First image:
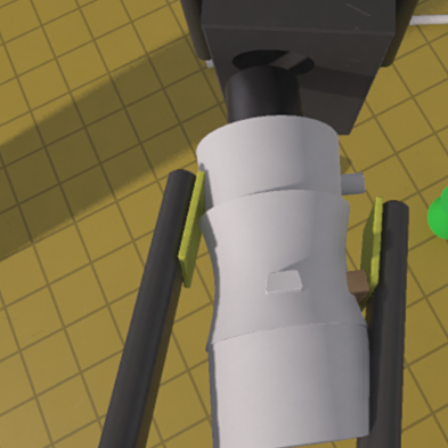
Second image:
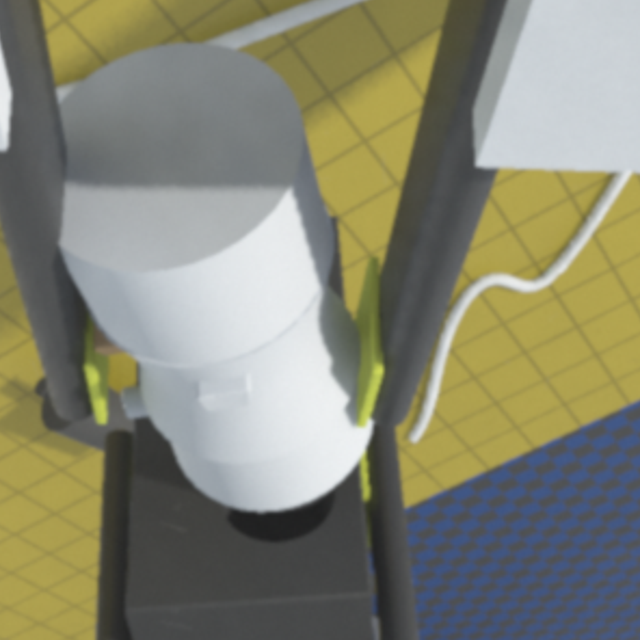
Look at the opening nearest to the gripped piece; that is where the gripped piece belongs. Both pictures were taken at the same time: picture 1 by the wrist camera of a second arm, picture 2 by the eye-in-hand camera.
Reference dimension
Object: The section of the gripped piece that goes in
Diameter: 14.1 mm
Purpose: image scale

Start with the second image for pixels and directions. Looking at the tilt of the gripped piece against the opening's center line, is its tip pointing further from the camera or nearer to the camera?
further

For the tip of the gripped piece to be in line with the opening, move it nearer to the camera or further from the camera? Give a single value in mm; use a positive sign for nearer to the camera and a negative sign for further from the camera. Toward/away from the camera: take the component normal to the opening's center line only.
2.4
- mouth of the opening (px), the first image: [273, 63]
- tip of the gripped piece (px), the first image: [262, 84]
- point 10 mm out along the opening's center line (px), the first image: [271, 115]
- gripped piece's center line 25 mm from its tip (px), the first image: [274, 207]
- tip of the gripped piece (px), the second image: [291, 465]
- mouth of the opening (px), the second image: [277, 496]
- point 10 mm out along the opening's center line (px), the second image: [272, 448]
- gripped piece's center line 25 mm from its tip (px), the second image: [252, 370]
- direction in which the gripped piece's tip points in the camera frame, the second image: [0.17, 0.38, 0.91]
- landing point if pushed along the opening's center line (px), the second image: [292, 481]
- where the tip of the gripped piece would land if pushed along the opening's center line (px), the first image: [262, 67]

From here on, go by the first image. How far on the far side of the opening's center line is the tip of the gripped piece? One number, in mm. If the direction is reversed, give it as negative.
2.5

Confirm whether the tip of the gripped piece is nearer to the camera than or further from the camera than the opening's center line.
further
